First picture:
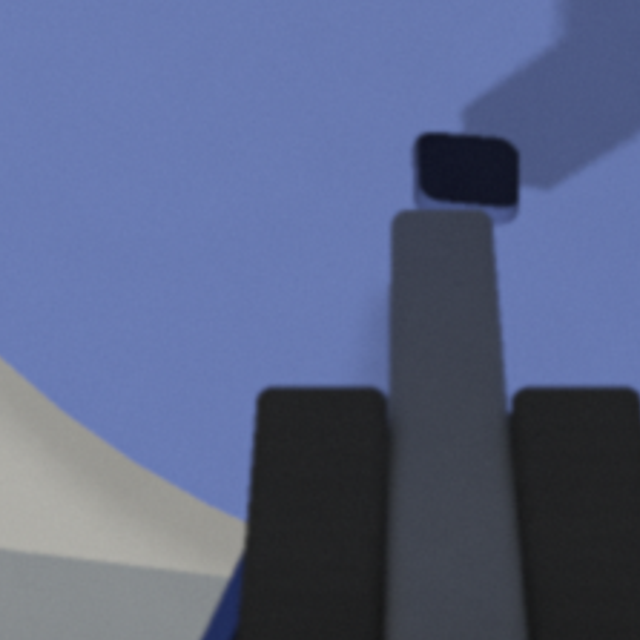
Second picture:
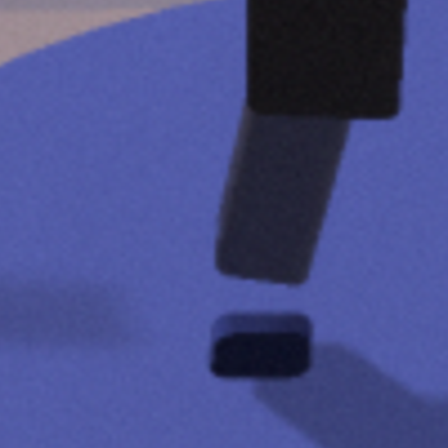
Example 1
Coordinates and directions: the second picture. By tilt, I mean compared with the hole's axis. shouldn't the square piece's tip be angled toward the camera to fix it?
yes

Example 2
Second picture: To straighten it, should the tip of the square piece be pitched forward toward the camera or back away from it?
The tip should be pitched forward toward the camera.

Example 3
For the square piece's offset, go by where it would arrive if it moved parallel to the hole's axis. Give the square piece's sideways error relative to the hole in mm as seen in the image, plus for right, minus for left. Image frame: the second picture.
+0.7 mm

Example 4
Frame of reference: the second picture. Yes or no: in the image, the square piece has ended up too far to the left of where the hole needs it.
No

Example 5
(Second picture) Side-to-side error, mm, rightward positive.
0.7 mm

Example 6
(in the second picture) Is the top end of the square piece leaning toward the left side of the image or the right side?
Right side
